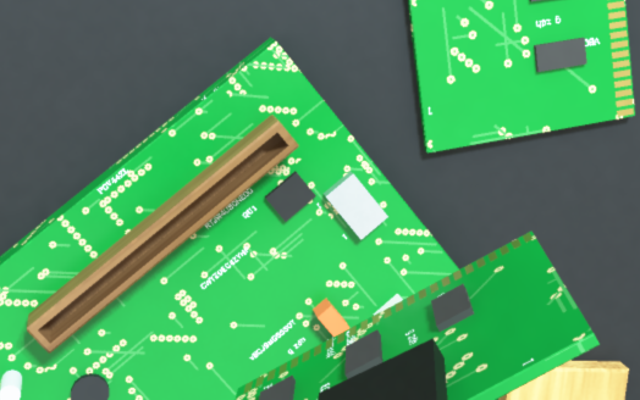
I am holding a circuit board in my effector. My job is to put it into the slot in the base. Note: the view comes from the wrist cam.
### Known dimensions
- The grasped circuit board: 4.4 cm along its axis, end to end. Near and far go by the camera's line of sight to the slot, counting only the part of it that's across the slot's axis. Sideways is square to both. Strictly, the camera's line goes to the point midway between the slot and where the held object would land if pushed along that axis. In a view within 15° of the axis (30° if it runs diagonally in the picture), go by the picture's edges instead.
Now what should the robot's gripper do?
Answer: Tilt the circuit board's back end 11 degrees right and 7 degrees away from the camera, pivoting on its leading end. Turn it 9 degrees counterclockwise, as seen from its back end. Shift the circuit board 25.8 mm left and 17.7 mm toward the camera. Then push it straight in.
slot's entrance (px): (165, 236)
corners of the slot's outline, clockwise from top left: (37, 330), (277, 132), (288, 145), (50, 343)
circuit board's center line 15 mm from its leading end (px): (390, 349)
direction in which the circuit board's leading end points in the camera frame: [-0.02, -0.09, 1.00]
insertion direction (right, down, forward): [-0.25, -0.11, 0.96]
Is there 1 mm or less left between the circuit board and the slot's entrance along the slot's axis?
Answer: no
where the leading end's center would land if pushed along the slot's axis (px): (339, 250)
